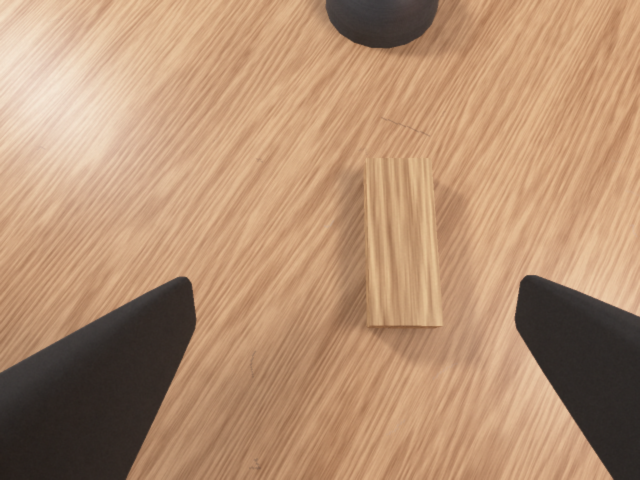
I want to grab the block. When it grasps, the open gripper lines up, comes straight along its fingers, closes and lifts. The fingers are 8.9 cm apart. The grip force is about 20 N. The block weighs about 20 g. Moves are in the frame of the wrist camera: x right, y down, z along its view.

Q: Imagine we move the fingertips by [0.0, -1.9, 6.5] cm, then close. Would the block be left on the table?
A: No

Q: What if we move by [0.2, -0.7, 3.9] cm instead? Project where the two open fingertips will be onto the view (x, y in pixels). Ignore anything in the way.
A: [231, 267] and [470, 266]

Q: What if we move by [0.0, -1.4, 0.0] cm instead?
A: [194, 252] and [517, 250]

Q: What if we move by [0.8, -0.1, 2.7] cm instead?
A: [241, 288] and [502, 286]
